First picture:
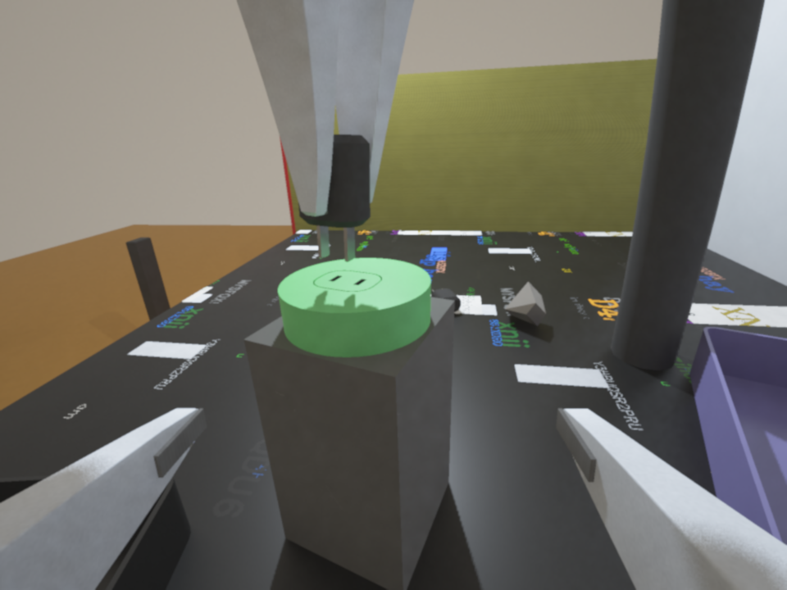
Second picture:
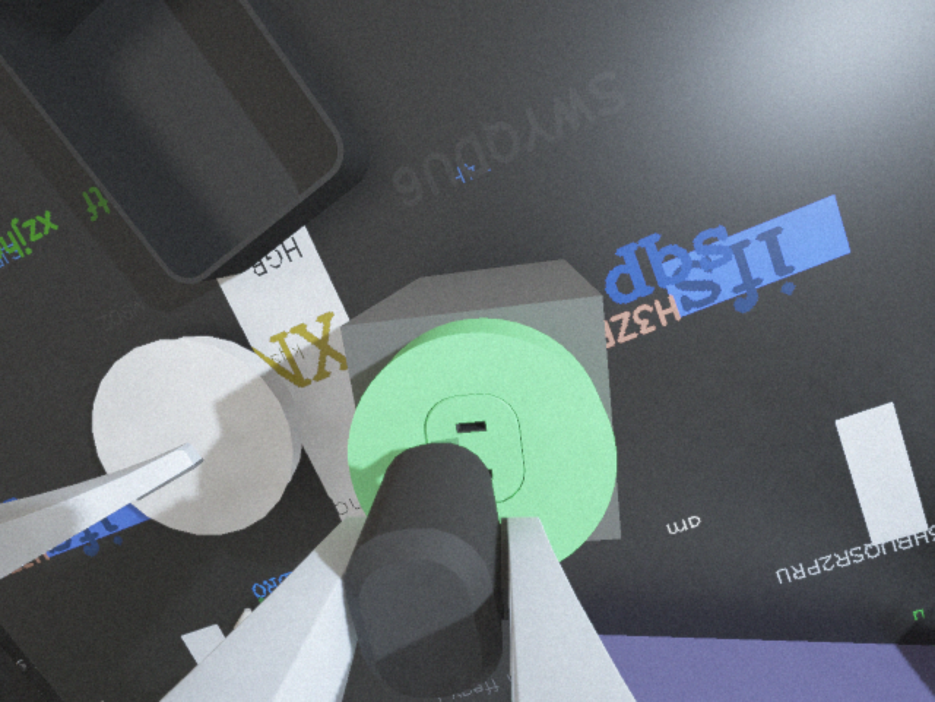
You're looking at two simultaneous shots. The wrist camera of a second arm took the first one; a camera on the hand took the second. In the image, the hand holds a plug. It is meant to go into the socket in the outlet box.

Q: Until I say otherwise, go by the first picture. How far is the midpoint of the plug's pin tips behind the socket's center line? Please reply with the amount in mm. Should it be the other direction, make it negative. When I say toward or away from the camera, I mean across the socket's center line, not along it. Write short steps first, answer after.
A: The first picture: tip at [336, 258], socket at [347, 280]
The second picture: tip at [450, 467], socket at [474, 451]
Let g be the gap along the axis, d the offset away from the first picture's camera, and s the offset to the right in the first picture
s ≈ -3.8 mm
In the first picture it looks 9.5 mm out along the axis: 0.94 g + 0.35 d = 9.5
In the second picture it looks 4.6 mm out along the axis: 0.42 g - 0.71 d + 0.57 s = 4.6
Solving: g = 11.2 mm, d = -2.9 mm
Answer: -2.9
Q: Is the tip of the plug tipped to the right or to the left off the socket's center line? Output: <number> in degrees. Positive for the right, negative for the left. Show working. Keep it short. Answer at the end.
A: Tip at [336, 258]
30 mm back along its center line: [333, 185]
If it were straight, that would be at [330, 186]
The difference has a component of 3.6 px to the right
At about 2.54 px/mm, that's 3.6 / 2.54 = 1.4 mm
Its tail end leans asin(1.4 / 30) = 3° that way, so its tip points to the left
Answer: -3
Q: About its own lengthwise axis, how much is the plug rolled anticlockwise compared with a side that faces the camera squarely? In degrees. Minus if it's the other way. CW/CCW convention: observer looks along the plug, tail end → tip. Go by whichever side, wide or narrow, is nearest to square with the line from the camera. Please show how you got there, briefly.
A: Across its tip, its midline runs from [322, 256] to [351, 260]
Square to the camera, that would run from [320, 259] to [353, 258]
So it's rolled about 31° clockwise
Answer: -31
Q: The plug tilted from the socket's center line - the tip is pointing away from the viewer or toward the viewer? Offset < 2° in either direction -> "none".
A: none
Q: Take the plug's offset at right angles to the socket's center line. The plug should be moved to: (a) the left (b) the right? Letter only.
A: b
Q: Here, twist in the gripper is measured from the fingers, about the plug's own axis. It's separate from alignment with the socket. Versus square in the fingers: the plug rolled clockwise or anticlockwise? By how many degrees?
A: anticlockwise, 8°
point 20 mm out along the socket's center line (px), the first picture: [344, 236]
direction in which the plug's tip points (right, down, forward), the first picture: [-0.01, 0.93, 0.36]
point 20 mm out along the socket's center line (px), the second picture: [466, 491]
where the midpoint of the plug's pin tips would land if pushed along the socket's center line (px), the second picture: [455, 446]
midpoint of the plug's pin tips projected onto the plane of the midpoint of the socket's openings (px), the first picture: [339, 283]
